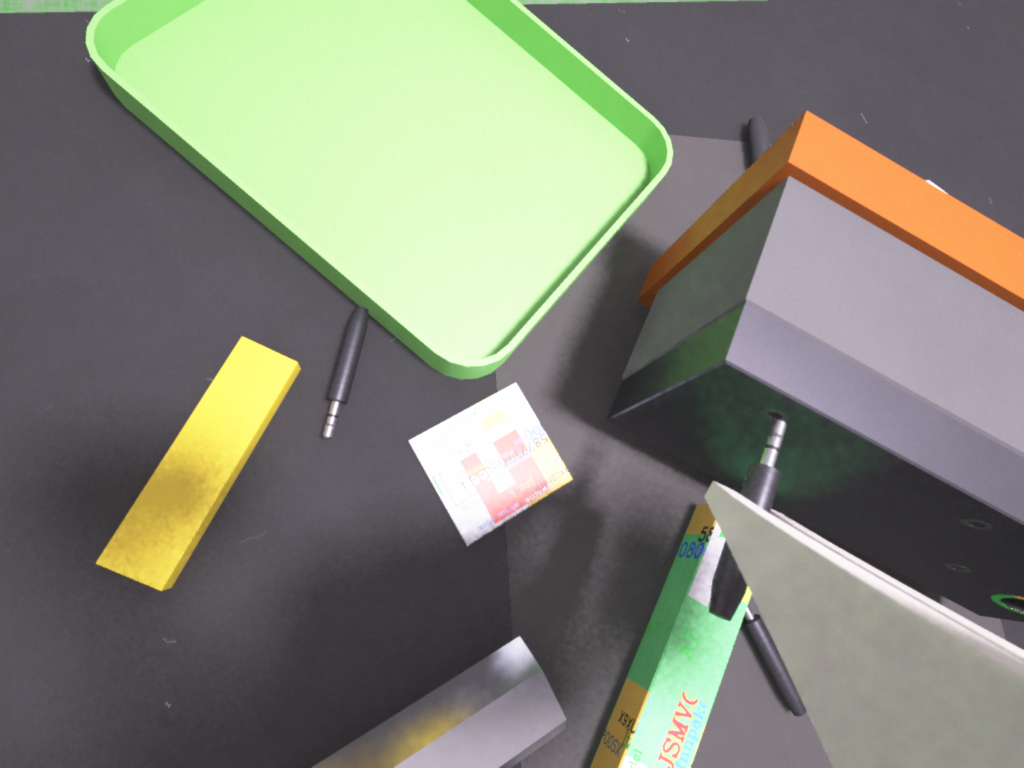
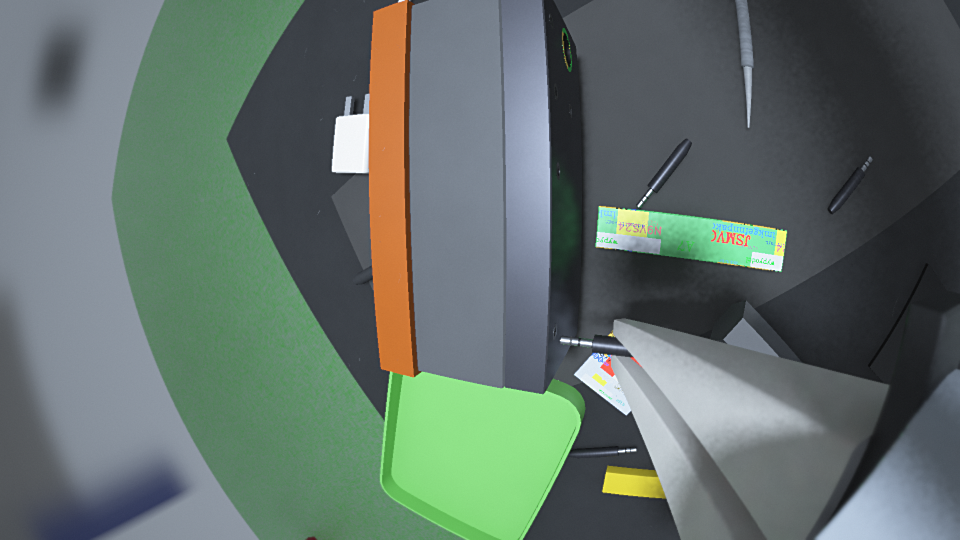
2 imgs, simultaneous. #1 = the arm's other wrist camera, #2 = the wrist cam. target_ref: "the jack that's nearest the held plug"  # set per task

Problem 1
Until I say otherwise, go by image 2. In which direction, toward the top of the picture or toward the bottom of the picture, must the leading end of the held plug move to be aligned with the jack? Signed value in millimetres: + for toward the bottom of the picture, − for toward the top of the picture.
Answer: -2.9

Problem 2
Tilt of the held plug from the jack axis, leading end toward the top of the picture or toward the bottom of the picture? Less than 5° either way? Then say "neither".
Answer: neither

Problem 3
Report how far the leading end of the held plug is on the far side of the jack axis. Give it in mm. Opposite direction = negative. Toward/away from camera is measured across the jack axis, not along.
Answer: -4.3

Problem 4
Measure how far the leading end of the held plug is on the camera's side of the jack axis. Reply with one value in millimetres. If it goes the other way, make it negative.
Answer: +4.3
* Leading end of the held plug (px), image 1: (780, 421)
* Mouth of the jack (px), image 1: (774, 415)
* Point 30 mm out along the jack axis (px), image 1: (743, 518)
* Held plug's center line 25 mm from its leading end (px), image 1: (752, 509)
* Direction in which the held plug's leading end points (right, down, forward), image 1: [0.43, -0.85, 0.32]
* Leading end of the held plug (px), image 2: (560, 339)
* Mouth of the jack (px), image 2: (554, 332)
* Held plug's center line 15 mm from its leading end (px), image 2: (596, 343)
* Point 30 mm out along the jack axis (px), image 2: (624, 339)
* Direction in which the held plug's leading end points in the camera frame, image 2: [-0.91, -0.07, 0.42]
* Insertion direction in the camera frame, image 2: [-0.90, -0.06, 0.42]
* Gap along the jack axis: 3.5 mm
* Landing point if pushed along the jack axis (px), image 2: (551, 338)
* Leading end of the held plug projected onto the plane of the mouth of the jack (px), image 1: (783, 409)

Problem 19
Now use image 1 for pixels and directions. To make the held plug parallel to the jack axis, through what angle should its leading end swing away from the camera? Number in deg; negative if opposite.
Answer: 0
